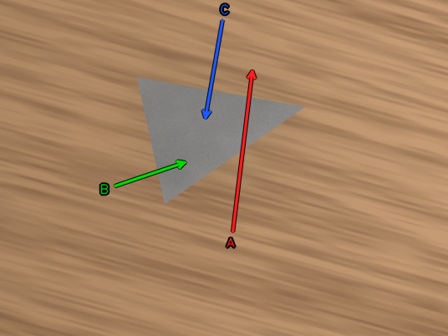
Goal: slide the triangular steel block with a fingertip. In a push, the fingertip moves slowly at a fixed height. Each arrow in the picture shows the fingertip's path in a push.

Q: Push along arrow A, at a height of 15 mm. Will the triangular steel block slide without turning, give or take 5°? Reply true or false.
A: false
